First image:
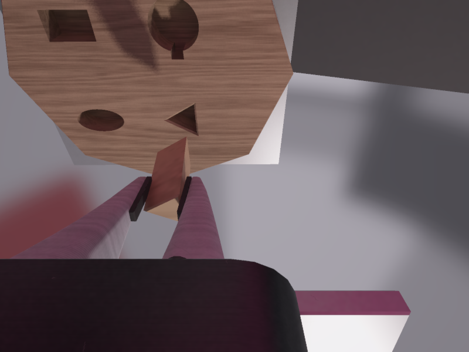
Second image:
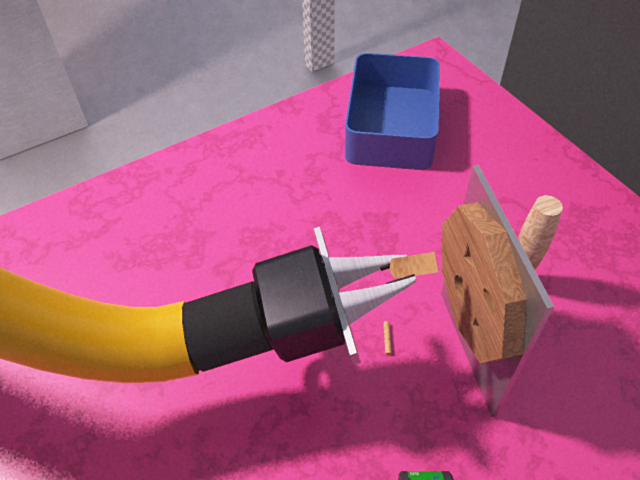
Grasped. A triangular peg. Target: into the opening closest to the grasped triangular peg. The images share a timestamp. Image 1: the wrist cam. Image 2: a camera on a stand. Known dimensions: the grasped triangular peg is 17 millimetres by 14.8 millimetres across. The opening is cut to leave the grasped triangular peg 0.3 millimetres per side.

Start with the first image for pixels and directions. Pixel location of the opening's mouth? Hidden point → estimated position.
(185, 120)
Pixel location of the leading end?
(178, 150)
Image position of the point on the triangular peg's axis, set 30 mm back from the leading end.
(171, 195)
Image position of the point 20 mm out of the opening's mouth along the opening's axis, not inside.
(180, 140)
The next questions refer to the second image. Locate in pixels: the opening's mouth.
(468, 255)
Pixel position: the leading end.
(435, 262)
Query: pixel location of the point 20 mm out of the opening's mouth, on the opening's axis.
(445, 260)
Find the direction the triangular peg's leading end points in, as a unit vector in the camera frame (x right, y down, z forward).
[0.98, -0.15, 0.09]
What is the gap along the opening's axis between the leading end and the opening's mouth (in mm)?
28.6 mm
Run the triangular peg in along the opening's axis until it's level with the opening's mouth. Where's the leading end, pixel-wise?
(468, 255)
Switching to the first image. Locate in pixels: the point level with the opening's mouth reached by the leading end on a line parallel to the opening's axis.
(185, 119)
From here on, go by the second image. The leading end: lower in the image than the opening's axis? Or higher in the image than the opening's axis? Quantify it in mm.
Lower, 0.1 mm
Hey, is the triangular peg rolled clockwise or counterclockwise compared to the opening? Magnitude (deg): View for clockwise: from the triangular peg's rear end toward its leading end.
0°
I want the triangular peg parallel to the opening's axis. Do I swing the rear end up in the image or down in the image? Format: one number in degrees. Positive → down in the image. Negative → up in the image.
+2
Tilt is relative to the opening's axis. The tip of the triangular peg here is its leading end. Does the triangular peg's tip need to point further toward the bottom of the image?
No
